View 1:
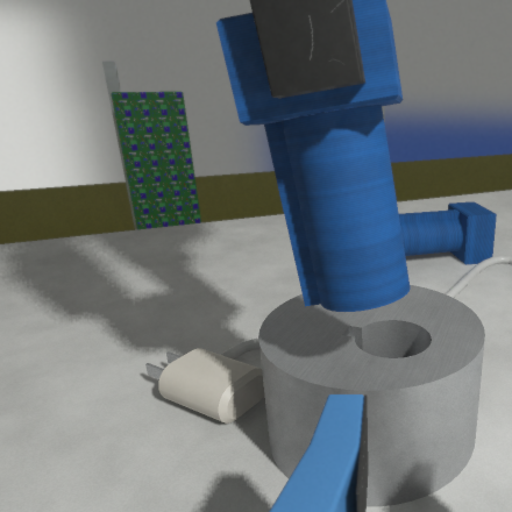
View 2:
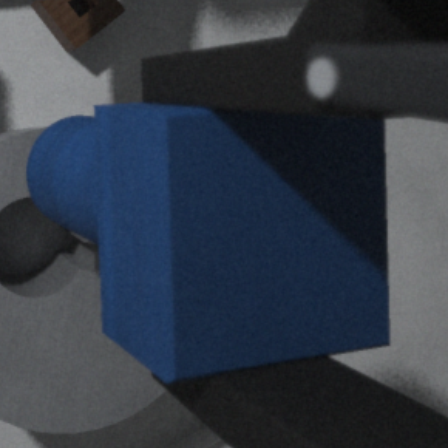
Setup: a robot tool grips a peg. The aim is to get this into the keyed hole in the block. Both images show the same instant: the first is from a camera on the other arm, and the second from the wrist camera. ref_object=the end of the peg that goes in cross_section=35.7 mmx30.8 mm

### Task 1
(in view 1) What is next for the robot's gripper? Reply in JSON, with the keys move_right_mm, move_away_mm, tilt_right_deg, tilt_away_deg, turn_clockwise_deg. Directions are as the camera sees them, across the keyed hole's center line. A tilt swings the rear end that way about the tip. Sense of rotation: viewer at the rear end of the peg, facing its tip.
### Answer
{"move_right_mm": 10.2, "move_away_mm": 23.9, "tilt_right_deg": 10, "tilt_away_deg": -5, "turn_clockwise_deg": 15}
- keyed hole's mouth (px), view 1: (393, 337)
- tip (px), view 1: (365, 294)
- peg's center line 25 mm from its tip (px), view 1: (352, 222)
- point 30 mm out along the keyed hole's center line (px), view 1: (393, 269)
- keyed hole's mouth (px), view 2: (35, 246)
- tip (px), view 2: (79, 171)
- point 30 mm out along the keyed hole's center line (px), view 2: (53, 263)
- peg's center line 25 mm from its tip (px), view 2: (119, 184)
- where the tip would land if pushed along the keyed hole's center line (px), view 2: (57, 166)
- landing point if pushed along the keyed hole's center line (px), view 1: (366, 370)
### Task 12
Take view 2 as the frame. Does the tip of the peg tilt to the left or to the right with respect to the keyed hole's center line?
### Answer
left
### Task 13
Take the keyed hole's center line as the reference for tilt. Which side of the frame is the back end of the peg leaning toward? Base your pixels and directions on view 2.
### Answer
Right
